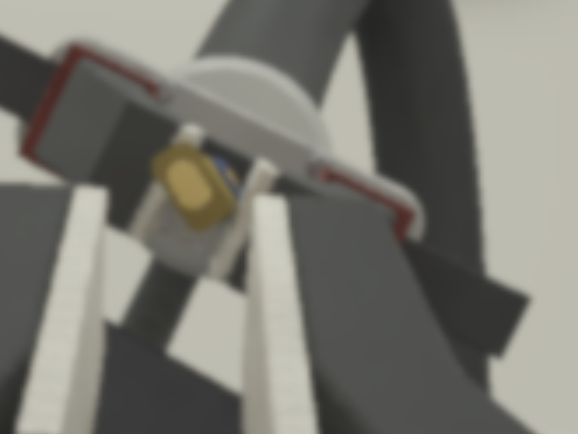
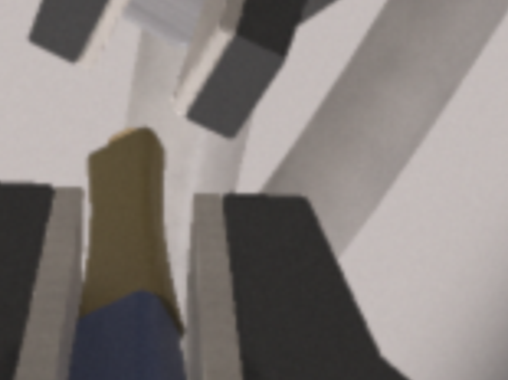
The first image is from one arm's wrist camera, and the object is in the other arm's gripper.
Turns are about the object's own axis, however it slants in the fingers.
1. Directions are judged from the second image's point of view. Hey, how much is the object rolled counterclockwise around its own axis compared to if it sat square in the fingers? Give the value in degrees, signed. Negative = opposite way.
31
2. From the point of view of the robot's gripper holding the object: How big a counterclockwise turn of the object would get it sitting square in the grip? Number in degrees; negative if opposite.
-31
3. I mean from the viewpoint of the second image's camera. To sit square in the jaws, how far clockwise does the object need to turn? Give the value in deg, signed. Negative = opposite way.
31
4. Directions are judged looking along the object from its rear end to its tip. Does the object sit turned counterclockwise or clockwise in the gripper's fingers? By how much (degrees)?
31° counterclockwise
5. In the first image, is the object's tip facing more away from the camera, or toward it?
Toward
